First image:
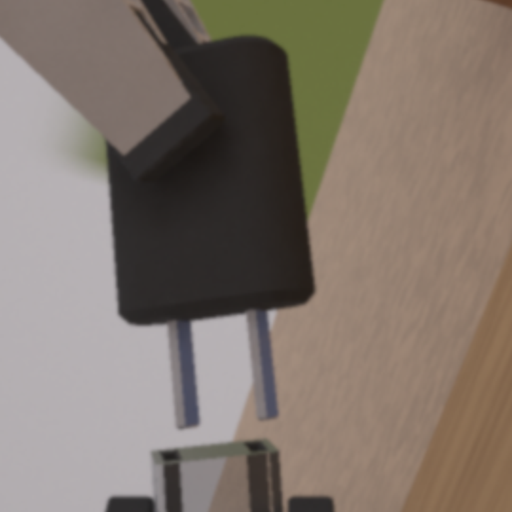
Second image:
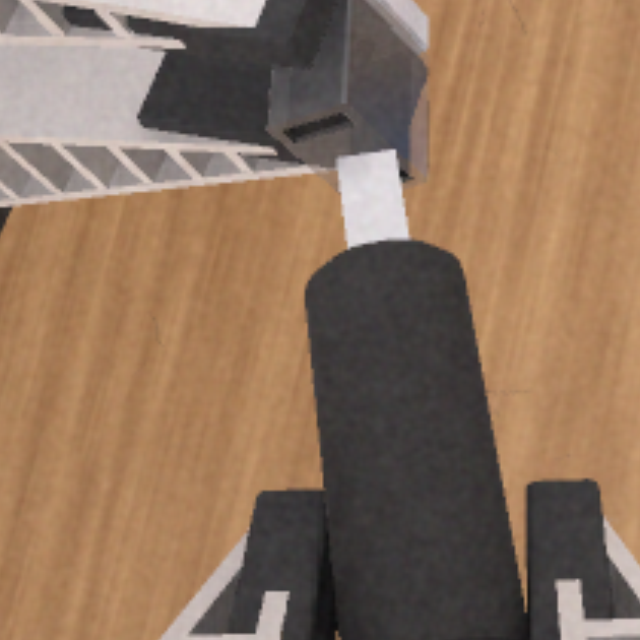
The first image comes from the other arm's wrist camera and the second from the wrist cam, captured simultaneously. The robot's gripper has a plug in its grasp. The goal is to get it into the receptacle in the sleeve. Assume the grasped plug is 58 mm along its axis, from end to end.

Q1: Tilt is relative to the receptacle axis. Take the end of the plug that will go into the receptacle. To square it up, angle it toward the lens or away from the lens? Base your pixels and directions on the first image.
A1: Away from the lens
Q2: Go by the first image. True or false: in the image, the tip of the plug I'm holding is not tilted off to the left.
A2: True
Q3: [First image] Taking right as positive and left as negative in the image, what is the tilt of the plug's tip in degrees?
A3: 1.8°
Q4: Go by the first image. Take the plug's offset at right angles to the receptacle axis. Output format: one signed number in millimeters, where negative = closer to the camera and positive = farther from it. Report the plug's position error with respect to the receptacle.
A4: 1.5
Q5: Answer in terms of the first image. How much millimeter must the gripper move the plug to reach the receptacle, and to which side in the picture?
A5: 2.4 mm to the left
